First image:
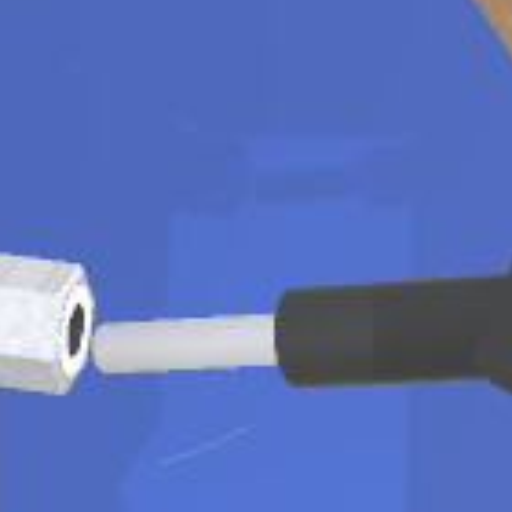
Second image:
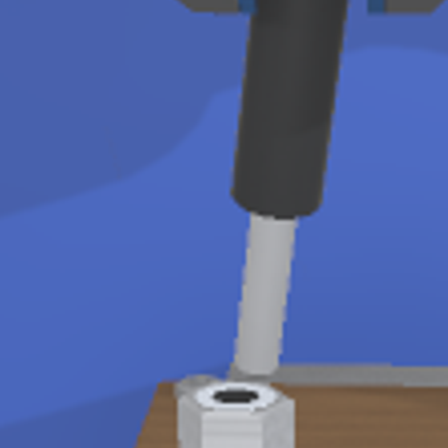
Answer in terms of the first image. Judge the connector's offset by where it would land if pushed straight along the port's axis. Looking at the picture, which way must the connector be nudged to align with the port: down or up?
Up
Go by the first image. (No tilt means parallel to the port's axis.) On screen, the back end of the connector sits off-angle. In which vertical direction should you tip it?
Down
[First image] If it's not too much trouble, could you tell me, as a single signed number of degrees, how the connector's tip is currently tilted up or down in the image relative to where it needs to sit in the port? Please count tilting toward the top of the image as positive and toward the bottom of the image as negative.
-10°
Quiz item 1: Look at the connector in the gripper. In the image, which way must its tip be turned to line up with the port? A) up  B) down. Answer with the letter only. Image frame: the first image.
A
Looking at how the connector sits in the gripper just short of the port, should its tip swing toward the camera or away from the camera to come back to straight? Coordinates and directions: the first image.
Its tip should swing 14° toward the camera.
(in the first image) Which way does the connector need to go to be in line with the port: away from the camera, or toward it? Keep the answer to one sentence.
It needs to go away from the camera.
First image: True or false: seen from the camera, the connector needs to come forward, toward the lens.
False
